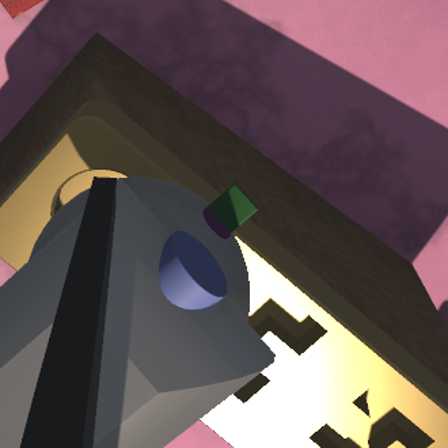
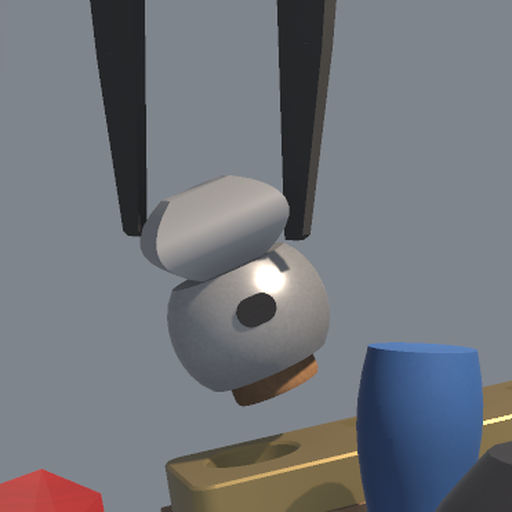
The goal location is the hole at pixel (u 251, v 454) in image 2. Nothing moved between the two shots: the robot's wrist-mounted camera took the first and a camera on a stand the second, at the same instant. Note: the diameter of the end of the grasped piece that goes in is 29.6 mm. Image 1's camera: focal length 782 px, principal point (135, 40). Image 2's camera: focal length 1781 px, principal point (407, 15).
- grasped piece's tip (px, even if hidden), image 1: (163, 253)
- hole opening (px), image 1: (103, 218)
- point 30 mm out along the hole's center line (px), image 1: (83, 274)
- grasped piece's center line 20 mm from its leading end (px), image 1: (143, 281)
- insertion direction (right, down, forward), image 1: [0.13, -0.27, 0.95]
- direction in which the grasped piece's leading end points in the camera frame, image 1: [0.28, -0.08, 0.96]
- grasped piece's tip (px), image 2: (278, 387)
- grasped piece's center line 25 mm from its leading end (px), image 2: (249, 318)
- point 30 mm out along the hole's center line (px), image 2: (237, 362)
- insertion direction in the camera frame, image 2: [0.16, 0.99, -0.03]
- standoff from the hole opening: 17.1 mm
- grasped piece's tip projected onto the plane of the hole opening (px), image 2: (286, 438)
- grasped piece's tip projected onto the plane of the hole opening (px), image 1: (169, 223)
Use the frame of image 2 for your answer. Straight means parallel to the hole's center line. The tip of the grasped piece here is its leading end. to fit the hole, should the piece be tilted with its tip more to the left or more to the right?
left
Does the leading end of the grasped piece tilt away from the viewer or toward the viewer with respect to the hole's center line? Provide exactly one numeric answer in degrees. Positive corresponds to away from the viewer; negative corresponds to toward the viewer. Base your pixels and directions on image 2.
1
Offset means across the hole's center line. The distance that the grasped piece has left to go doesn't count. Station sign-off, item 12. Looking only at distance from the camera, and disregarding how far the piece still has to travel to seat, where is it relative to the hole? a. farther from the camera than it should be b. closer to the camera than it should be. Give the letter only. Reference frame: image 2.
a
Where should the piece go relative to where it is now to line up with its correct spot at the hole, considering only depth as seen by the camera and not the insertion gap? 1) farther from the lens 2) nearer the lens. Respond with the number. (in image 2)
2
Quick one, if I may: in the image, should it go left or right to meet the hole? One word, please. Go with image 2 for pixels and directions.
left
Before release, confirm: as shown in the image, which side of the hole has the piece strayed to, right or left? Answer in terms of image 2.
Right
